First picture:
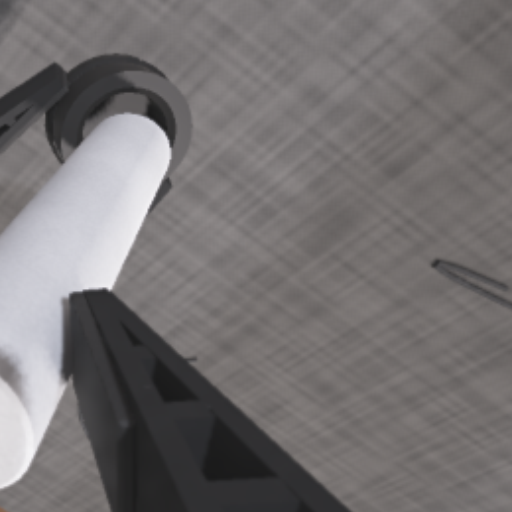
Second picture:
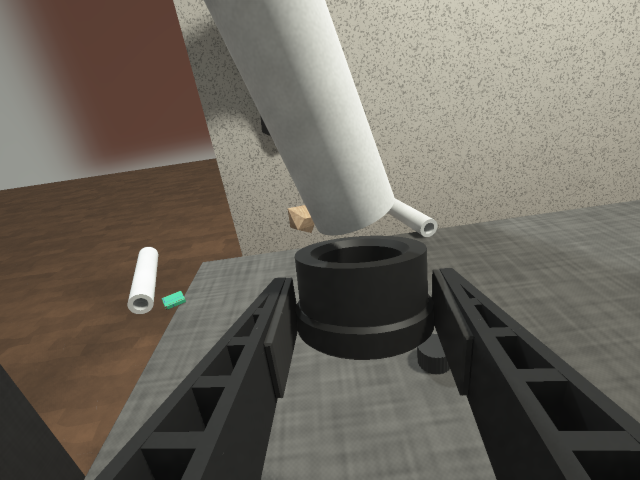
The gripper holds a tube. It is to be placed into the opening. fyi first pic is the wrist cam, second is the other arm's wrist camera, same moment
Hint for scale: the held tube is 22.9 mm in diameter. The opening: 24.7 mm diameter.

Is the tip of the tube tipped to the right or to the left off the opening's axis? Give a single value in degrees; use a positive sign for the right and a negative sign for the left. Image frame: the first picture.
25
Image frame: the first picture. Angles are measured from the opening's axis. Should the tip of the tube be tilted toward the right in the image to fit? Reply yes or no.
no
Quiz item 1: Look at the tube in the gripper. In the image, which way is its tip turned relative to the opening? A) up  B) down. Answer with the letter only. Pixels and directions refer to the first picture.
A
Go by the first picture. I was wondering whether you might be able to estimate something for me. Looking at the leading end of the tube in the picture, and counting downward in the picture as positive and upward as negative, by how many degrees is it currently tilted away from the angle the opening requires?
-2°
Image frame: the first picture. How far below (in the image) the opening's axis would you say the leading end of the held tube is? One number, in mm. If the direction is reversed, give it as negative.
2.1
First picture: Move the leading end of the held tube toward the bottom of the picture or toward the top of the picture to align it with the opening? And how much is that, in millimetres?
2.1 mm up
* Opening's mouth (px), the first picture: (126, 136)
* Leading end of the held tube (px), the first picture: (126, 153)
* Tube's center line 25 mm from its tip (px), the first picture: (107, 182)
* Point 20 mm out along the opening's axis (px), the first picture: (145, 155)
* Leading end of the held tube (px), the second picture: (354, 211)
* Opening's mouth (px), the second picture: (358, 249)
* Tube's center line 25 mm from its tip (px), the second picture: (317, 125)
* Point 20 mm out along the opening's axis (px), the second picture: (354, 180)
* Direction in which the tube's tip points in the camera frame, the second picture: [0.40, 0.80, 0.44]
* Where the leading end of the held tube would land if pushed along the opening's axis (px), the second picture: (357, 251)
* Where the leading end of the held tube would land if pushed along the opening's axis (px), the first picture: (116, 142)
